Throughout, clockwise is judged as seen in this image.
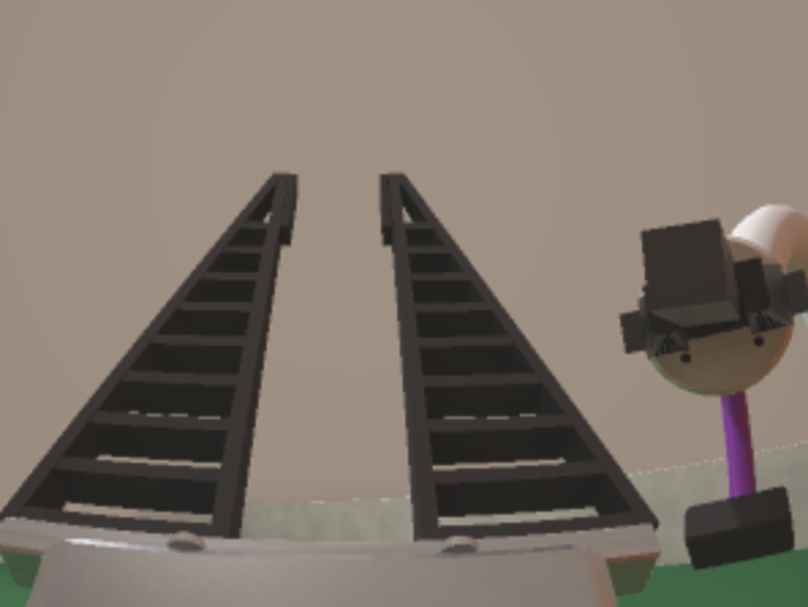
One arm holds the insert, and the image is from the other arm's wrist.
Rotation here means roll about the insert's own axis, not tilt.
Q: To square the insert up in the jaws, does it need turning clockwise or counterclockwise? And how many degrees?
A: 6° counterclockwise
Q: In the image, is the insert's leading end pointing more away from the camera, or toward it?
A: toward
